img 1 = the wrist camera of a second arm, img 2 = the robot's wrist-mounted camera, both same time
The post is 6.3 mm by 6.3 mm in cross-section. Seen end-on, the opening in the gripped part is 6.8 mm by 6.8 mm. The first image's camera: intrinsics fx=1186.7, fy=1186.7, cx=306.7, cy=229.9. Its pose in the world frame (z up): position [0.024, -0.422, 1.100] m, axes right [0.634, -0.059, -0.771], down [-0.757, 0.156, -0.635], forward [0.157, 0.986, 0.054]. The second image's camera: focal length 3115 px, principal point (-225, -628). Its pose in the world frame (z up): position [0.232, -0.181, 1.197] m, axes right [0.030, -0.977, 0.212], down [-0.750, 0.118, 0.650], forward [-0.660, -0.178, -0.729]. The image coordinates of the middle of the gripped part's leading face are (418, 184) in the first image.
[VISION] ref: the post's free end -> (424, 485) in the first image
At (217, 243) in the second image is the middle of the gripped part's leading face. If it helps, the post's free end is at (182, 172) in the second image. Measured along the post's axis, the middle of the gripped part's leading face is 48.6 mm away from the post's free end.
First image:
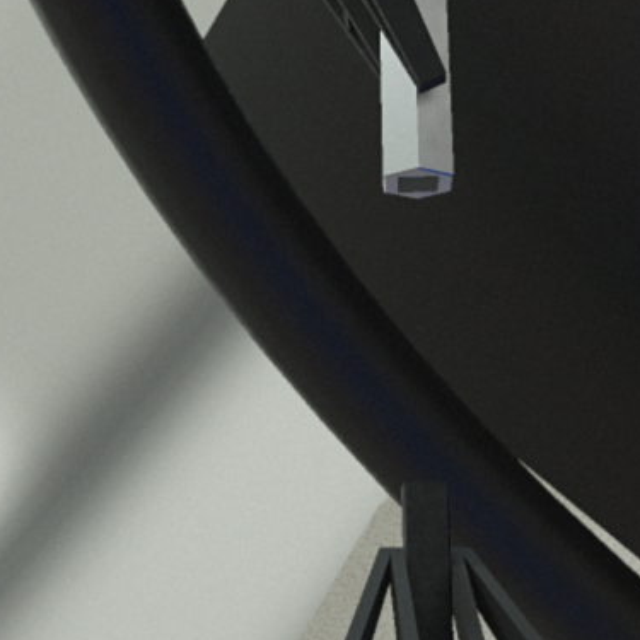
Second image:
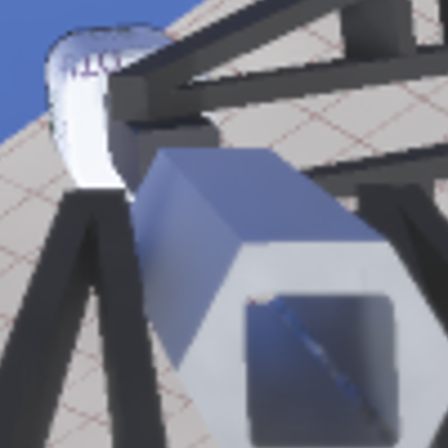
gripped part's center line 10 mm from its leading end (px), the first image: (416, 128)
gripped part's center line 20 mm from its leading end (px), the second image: (254, 289)
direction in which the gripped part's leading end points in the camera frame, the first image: [0.00, 0.94, -0.35]

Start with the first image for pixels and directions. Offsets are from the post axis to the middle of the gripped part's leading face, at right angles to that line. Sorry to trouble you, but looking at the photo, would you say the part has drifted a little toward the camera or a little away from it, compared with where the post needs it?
away

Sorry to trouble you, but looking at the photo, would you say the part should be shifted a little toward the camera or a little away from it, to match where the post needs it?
toward
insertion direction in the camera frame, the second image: [0.04, 0.15, 0.99]
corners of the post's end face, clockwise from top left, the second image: (135, 132), (220, 124), (229, 211), (145, 219)
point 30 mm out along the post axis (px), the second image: (222, 217)
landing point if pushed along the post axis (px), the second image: (154, 165)
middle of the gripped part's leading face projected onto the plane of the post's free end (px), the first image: (427, 487)

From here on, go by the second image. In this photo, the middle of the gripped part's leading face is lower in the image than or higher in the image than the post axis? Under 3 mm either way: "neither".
neither
